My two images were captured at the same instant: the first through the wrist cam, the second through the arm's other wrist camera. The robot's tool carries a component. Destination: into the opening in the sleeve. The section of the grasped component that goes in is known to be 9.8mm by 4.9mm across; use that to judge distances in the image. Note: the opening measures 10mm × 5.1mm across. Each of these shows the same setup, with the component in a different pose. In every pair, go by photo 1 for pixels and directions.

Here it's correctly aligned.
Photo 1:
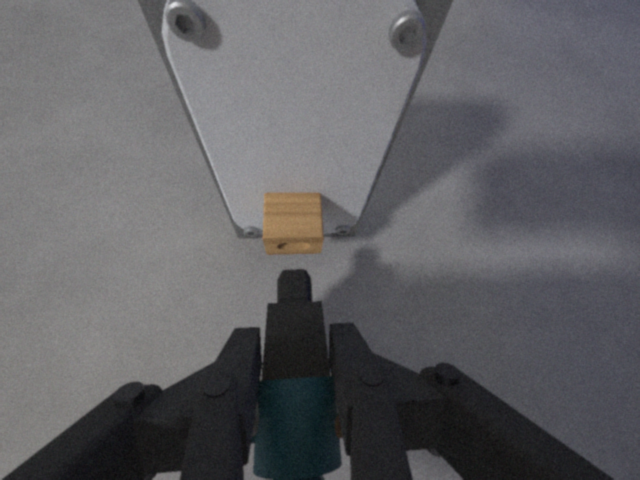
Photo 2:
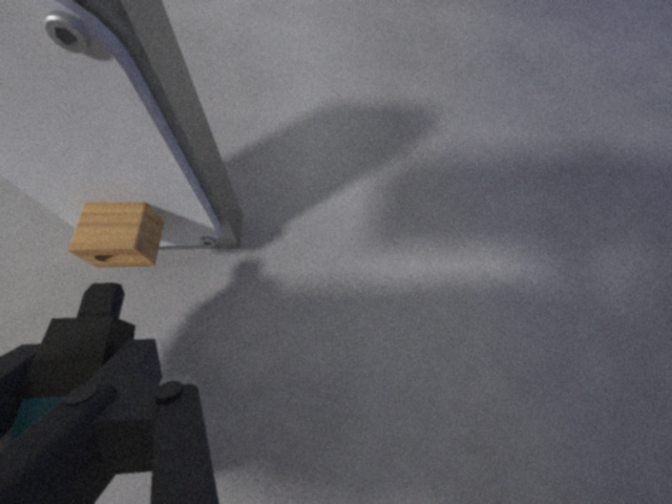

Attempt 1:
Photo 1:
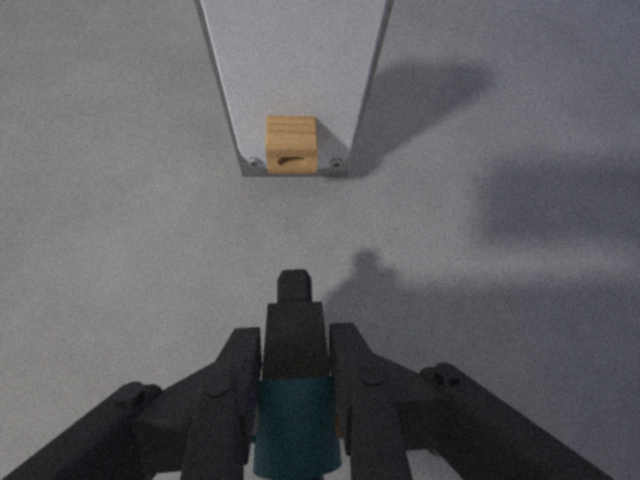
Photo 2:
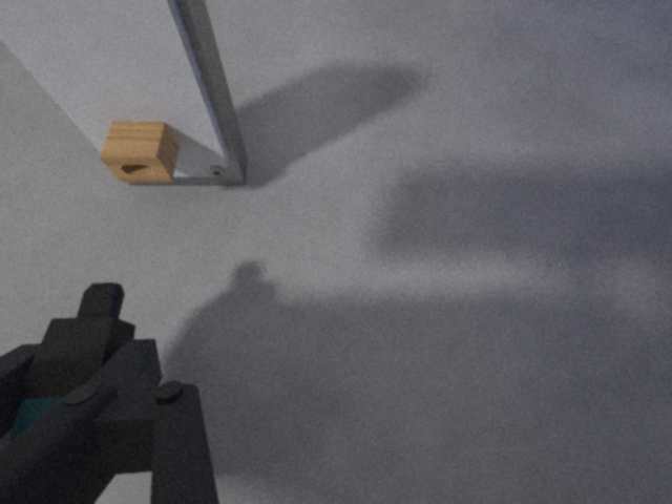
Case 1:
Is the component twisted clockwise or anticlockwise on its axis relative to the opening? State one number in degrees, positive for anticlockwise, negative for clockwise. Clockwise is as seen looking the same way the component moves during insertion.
0.0
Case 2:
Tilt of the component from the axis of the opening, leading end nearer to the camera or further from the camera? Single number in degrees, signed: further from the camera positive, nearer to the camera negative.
0.1
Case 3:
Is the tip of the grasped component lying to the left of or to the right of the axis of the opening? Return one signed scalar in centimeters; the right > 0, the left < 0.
0.00
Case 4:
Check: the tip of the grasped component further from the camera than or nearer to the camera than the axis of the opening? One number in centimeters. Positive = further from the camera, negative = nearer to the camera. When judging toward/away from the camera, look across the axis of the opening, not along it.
0.00
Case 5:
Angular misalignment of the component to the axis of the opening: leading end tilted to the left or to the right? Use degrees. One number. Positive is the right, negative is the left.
0.0
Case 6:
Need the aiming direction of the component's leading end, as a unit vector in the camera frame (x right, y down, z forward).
[-0.06, -0.91, 0.42]
